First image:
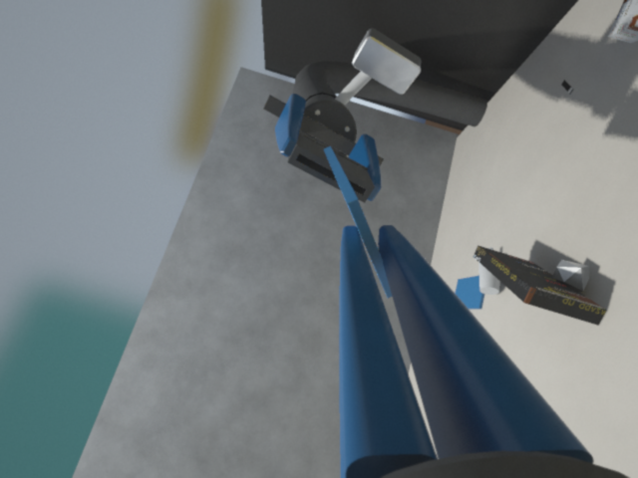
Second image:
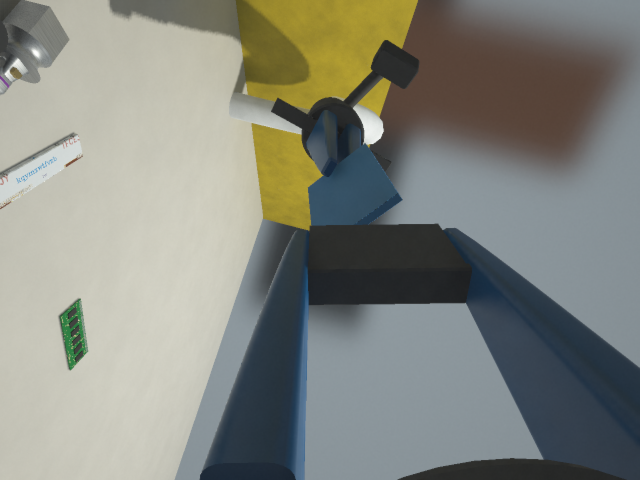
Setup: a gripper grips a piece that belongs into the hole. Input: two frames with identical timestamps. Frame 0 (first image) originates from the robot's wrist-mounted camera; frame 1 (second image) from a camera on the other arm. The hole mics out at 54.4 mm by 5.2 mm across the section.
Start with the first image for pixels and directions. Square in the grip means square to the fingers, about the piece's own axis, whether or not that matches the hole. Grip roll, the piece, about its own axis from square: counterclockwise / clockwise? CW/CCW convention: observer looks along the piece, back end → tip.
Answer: Counterclockwise

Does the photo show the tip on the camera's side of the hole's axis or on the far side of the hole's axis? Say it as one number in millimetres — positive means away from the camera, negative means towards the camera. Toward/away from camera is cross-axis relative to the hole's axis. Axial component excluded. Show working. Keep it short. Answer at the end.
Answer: The first image: tip at (342, 183), hole at (331, 175)
The second image: tip at (357, 227), hole at (373, 237)
Let g be the gap along the axis, d the offset away from the first image's camera, and s the offset to the right in the first image
s ≈ 5.7 mm
In the first image it looks 7.0 mm out along the axis: 0.3 g + 0.95 d - 0.03 s = 7.0
In the second image it looks 7.2 mm out along the axis: 0.46 g - 0.45 d + 0.76 s = 7.2
Solving: g = 10.4 mm, d = 4.3 mm
Answer: +4.3

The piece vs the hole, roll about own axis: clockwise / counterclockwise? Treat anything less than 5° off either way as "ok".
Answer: Clockwise

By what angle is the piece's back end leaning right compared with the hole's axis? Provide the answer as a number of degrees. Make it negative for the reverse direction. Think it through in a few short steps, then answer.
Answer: Tip at (342, 183)
50 mm back along its center line: (355, 211)
If it were straight, that would be at (349, 212)
The difference has a component of 5.9 px right
At about 1.78 px/mm, that's 5.9 / 1.78 = 3.3 mm
Its back end leans asin(3.3 / 50) = 4° that way, so its tip points left
Answer: +4

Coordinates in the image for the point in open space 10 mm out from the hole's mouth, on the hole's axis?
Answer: (332, 179)

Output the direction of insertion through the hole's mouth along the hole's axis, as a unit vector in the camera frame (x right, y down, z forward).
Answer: [-0.02, -0.45, 0.89]

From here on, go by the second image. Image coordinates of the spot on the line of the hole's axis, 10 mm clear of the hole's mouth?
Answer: (370, 228)

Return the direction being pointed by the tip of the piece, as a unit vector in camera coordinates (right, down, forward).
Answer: [0.06, 0.48, -0.87]

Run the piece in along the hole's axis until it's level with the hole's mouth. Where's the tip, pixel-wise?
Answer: (359, 236)

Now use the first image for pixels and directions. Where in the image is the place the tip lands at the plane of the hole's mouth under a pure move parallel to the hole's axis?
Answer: (341, 179)

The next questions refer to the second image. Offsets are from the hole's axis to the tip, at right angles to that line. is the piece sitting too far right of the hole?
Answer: no
